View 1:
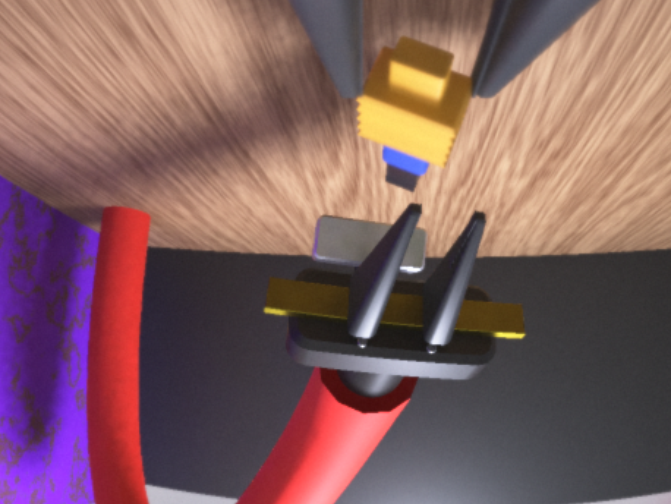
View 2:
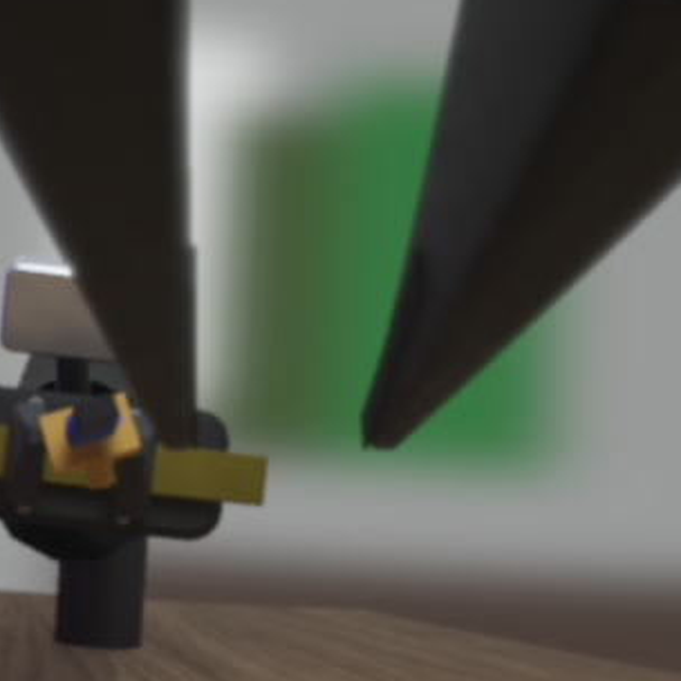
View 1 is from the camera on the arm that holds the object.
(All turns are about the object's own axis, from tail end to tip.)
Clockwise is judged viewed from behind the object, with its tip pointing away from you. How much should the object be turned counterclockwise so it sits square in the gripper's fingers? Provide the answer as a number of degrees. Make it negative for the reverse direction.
23
